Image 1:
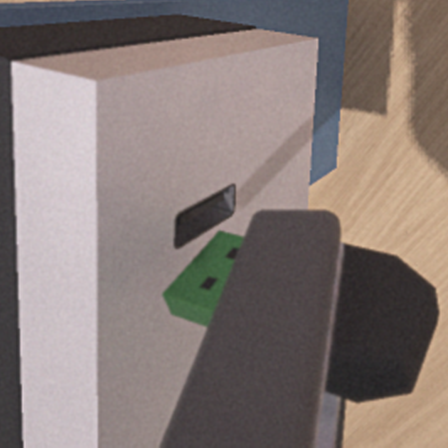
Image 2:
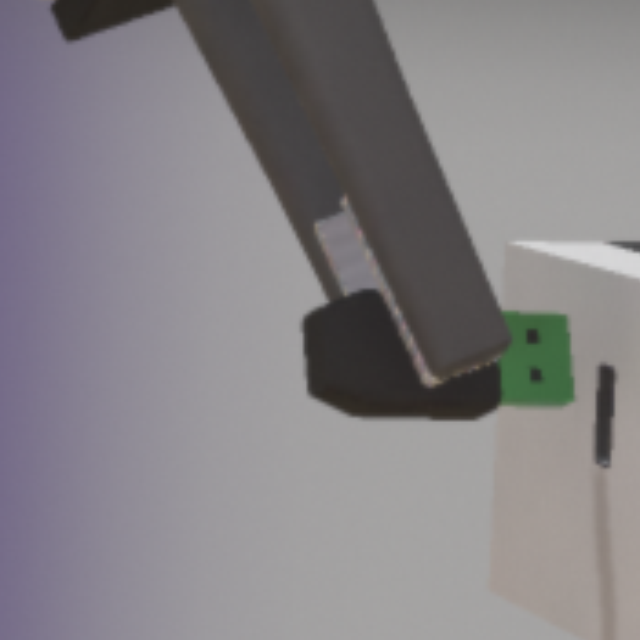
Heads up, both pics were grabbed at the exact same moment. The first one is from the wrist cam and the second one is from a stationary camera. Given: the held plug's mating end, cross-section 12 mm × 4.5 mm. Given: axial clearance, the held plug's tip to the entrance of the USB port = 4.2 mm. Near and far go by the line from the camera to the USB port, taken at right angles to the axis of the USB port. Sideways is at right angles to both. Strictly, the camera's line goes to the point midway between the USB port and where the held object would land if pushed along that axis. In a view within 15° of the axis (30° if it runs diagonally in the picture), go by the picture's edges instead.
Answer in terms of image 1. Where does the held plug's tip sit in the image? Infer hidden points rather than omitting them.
(195,270)
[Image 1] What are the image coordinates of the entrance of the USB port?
(207,214)
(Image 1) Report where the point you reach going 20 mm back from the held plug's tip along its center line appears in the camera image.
(309,303)
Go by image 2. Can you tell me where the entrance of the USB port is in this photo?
(604,415)
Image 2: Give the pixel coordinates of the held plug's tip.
(564,361)
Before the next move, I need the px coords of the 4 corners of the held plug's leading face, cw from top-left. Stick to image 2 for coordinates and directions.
(553,321), (568,313), (576,401), (561,408)
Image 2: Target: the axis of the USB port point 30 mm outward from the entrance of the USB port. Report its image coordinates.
(391,413)
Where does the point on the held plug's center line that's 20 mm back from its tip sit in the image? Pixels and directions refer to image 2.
(428,356)
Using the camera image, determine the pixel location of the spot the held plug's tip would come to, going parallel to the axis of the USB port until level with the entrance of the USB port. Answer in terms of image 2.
(594,361)
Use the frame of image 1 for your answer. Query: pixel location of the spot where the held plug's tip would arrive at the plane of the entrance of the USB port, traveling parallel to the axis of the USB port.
(174,261)
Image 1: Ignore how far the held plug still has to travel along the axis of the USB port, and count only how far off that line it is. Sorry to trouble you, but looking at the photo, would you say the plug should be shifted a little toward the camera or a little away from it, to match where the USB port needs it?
away
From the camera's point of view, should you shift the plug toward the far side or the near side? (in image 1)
The far side
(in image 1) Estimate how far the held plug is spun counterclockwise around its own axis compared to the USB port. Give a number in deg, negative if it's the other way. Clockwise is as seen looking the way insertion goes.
20
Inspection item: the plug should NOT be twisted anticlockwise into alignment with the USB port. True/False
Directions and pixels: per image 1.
True
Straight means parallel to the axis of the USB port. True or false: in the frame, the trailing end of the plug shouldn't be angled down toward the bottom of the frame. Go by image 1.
False
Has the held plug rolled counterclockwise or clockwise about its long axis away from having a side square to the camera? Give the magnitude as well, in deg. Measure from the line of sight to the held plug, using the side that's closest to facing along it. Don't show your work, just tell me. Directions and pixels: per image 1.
31 degrees clockwise
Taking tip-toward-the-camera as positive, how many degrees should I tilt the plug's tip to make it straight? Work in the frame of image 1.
4 degrees
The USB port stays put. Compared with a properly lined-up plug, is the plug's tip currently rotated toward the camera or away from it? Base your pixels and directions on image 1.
The tip is rotated 4° away from the camera.
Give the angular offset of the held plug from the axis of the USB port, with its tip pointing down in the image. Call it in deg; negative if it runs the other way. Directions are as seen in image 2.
1
